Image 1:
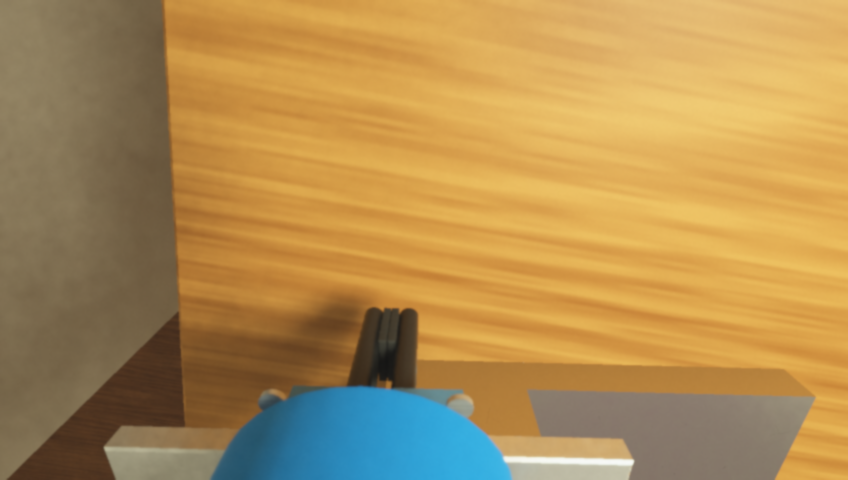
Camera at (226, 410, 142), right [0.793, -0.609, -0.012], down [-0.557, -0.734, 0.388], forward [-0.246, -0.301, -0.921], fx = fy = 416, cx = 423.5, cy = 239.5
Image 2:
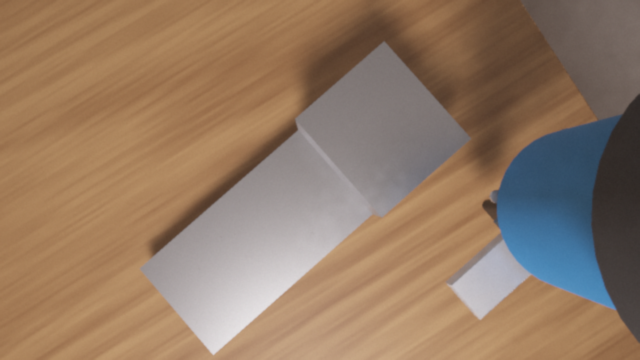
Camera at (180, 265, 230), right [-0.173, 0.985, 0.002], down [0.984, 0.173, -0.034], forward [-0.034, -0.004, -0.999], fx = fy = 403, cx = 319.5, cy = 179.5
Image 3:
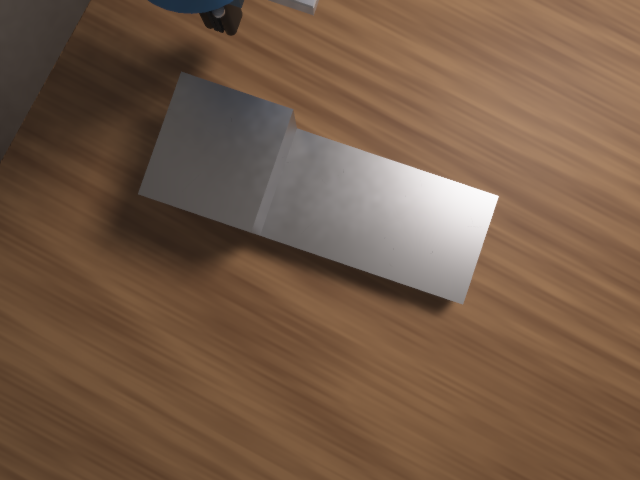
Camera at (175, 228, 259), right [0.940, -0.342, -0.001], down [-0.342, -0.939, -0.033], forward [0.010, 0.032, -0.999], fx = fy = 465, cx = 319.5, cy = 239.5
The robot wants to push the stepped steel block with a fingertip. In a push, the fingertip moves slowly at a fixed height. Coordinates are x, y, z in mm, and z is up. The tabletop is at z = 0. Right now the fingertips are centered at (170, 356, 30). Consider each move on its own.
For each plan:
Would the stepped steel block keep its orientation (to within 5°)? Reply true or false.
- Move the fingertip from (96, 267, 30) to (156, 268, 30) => false
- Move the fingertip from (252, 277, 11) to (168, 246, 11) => false
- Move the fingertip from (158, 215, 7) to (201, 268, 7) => false
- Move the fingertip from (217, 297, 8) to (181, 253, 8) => false
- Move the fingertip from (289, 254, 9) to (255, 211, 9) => false
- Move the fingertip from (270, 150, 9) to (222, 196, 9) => true
